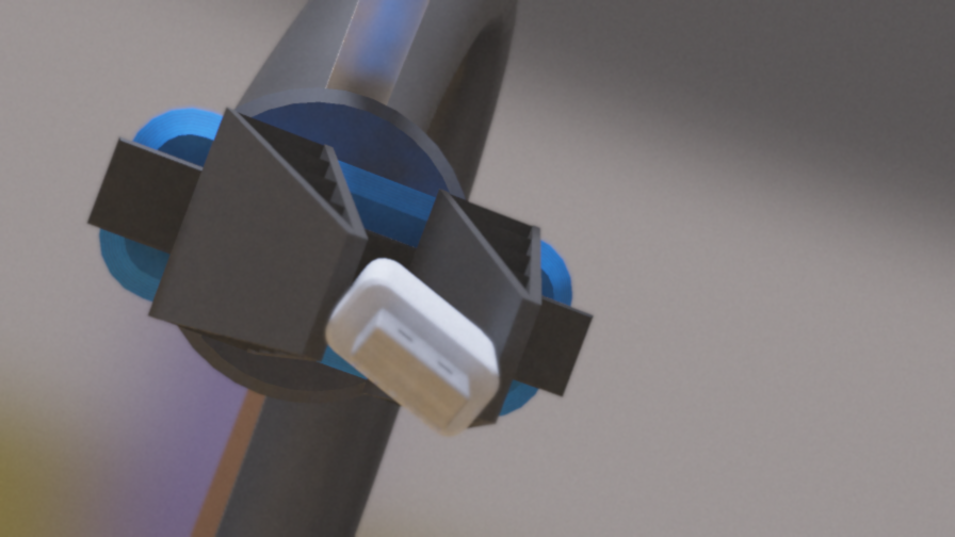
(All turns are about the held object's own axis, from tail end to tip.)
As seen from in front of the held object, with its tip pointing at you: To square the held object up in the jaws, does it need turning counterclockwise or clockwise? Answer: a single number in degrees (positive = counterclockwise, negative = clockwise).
+18
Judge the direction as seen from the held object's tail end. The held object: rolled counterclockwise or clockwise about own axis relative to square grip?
counterclockwise
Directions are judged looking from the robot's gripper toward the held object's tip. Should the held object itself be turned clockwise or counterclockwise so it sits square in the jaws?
clockwise
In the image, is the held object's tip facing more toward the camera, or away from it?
toward
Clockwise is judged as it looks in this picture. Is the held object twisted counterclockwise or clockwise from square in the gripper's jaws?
clockwise
